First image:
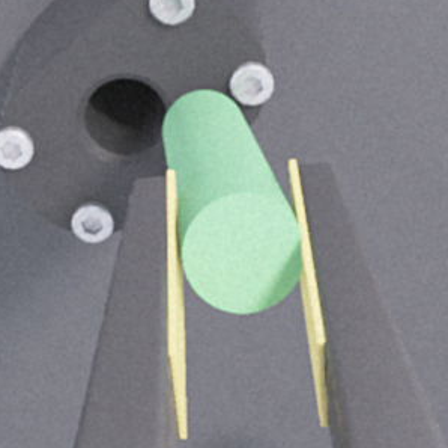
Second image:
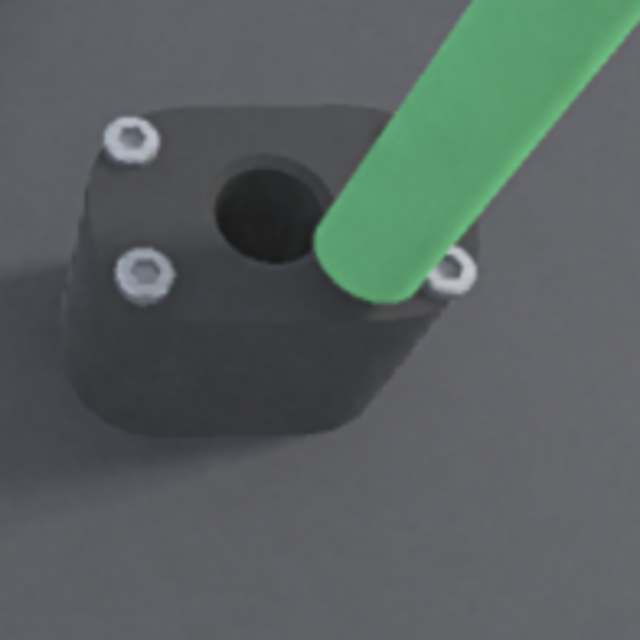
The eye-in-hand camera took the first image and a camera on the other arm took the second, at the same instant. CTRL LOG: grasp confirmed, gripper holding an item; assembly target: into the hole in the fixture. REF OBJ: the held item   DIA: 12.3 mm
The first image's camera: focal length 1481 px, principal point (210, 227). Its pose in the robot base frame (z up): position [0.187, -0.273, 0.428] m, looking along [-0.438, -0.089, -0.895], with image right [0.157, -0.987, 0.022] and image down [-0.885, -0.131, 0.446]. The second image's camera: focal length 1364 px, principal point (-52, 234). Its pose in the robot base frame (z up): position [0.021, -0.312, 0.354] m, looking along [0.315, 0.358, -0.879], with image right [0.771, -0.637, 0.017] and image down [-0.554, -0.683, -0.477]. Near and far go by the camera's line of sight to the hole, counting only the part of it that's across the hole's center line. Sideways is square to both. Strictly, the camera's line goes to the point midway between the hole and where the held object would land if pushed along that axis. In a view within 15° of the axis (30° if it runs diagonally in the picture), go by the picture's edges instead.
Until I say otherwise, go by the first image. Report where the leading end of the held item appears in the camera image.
(204, 131)
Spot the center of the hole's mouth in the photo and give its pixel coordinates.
(125, 120)
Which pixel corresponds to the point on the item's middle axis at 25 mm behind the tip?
(214, 161)
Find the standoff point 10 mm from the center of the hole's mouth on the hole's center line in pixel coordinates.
(123, 146)
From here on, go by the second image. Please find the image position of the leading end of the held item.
(368, 255)
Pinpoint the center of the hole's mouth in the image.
(271, 210)
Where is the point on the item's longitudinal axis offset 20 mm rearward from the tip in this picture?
(457, 136)
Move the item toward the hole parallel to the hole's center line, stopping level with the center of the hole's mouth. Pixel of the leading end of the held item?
(357, 273)
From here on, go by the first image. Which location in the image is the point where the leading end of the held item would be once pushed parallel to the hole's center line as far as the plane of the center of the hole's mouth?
(203, 120)
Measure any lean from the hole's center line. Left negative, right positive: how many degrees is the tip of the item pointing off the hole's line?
-1.7°
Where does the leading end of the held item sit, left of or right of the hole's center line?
Right
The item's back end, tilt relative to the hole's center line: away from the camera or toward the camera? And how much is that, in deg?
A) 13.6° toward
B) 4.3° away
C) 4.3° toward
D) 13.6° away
A
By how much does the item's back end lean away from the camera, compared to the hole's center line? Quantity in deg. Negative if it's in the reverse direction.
-13.6
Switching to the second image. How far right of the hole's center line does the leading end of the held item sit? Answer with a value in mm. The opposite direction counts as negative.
11.7
